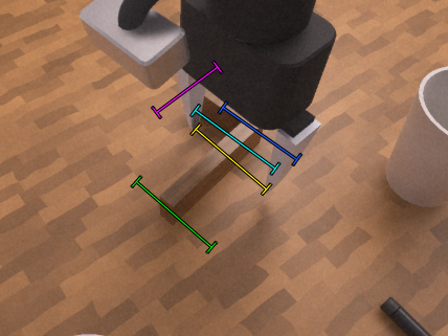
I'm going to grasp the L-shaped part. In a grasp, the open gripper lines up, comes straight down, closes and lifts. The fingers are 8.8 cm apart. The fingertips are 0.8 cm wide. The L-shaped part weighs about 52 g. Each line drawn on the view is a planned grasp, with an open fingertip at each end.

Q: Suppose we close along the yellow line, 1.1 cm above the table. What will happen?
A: It's held firmly, and lifts cleanly.
